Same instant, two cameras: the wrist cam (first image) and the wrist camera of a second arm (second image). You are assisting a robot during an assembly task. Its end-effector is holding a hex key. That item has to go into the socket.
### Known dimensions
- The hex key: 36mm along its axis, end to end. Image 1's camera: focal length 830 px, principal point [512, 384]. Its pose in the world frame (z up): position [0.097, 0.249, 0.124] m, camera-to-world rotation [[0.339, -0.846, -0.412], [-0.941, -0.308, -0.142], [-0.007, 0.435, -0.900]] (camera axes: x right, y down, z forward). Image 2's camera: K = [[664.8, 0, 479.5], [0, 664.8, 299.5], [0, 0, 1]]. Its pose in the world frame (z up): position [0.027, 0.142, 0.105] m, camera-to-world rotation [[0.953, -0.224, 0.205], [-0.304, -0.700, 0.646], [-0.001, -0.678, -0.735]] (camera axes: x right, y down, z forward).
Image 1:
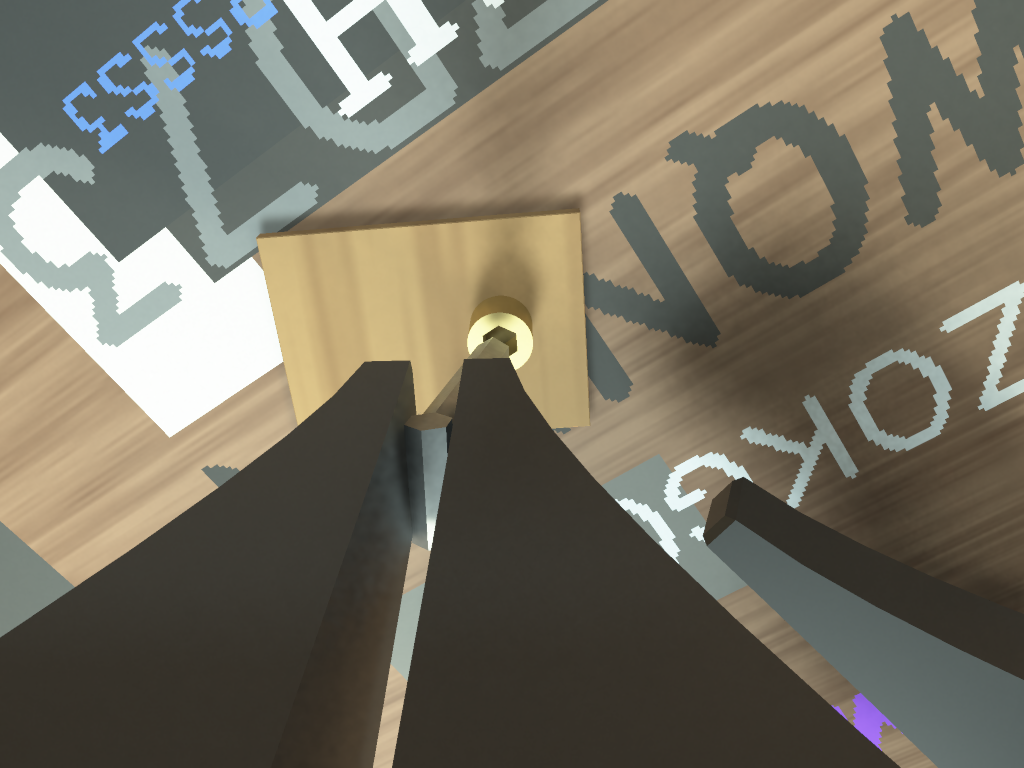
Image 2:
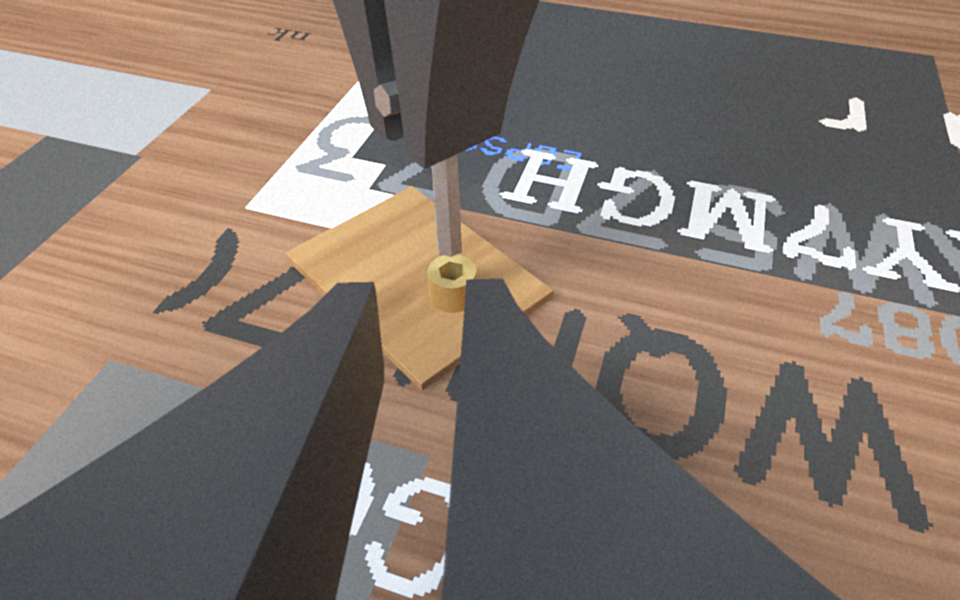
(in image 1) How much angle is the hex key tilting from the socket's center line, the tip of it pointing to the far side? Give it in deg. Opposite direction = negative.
6
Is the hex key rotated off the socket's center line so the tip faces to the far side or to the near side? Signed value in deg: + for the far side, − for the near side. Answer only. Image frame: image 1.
6
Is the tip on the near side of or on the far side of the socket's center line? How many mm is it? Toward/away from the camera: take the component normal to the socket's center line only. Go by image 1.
0.3 mm to the near side
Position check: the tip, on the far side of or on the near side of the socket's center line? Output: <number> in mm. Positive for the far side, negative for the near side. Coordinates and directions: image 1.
-0.3
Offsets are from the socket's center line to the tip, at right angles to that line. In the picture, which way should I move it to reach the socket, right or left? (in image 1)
right
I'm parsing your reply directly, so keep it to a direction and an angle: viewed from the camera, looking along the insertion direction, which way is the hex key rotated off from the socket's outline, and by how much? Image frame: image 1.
clockwise 3°
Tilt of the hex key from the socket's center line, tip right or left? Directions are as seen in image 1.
right
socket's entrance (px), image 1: [500, 343]
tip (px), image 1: [494, 354]
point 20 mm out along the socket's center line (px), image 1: [497, 404]
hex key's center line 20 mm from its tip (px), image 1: [459, 402]
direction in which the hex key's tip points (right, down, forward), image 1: [0.19, -0.33, 0.93]
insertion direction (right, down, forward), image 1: [0.01, -0.44, 0.90]
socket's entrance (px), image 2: [451, 270]
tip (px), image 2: [449, 251]
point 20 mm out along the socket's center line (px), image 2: [448, 192]
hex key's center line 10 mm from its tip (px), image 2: [447, 206]
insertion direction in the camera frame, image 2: [0.00, 0.68, 0.74]
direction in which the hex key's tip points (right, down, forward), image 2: [0.03, 0.82, 0.58]
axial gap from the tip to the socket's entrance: 4.7 mm
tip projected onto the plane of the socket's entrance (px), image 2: [450, 268]
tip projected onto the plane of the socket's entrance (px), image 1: [494, 341]
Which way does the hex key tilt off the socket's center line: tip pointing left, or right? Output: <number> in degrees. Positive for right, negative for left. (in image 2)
1
